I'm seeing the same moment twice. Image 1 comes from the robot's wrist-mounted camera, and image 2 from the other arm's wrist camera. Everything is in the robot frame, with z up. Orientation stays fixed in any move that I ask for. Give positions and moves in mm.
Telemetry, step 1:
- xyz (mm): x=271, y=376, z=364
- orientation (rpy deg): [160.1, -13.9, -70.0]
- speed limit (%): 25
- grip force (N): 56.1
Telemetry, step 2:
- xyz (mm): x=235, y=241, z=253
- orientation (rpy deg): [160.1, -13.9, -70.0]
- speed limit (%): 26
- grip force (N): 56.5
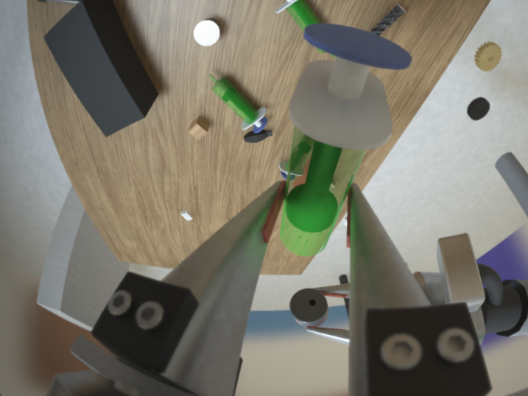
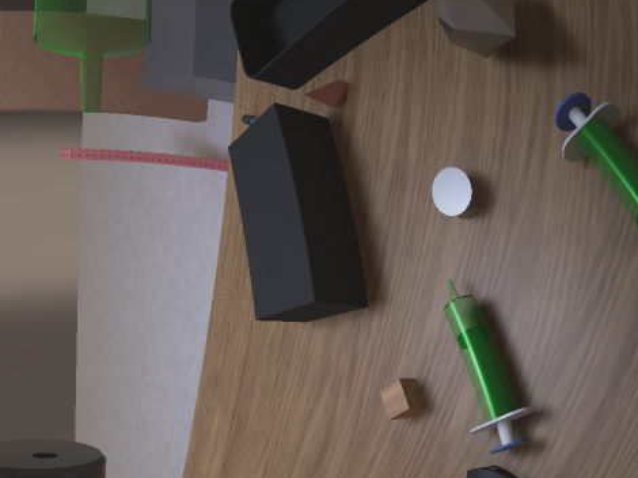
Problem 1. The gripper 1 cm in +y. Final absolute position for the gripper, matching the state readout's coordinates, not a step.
x=235, y=251, z=253
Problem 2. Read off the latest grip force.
56.5 N
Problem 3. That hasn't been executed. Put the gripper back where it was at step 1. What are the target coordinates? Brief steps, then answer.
Now at x=235, y=241, z=253
Move by x=36, y=135, z=111
x: 235 + 36 = 271
y: 241 + 135 = 376
z: 253 + 111 = 364
Final answer: x=271, y=376, z=364
